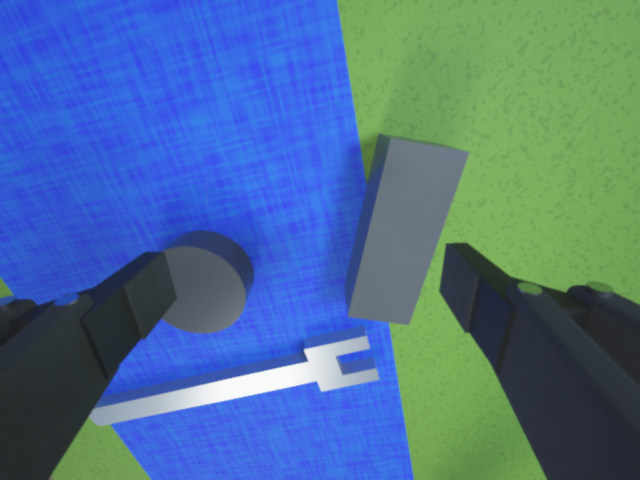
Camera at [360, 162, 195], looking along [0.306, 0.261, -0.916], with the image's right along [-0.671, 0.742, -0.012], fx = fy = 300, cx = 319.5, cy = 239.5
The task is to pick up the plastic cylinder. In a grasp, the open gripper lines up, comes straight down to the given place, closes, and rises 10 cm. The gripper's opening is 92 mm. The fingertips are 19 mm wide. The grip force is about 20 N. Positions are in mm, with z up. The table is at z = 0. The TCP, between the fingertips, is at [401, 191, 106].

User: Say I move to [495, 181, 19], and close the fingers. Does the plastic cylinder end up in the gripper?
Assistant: Yes.

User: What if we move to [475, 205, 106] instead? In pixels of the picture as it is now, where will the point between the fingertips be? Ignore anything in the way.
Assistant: [216, 401]

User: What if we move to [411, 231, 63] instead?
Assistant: [355, 287]

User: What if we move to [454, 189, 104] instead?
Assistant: [213, 350]
